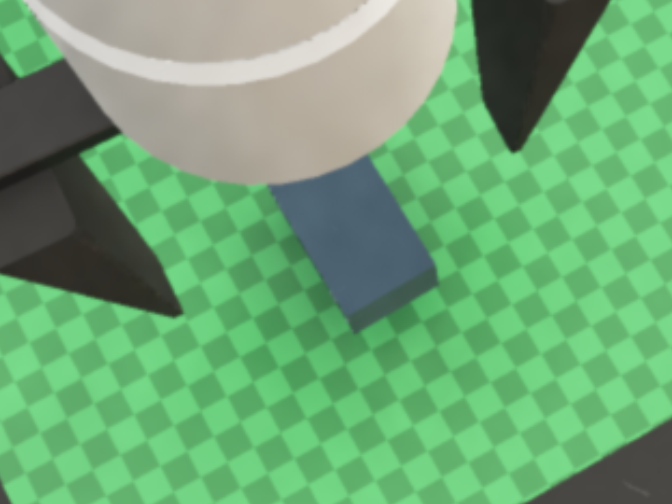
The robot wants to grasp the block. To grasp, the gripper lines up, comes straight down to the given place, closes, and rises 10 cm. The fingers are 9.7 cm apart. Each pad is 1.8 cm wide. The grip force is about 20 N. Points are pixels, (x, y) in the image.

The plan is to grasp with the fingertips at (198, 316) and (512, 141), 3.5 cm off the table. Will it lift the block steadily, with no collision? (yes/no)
no
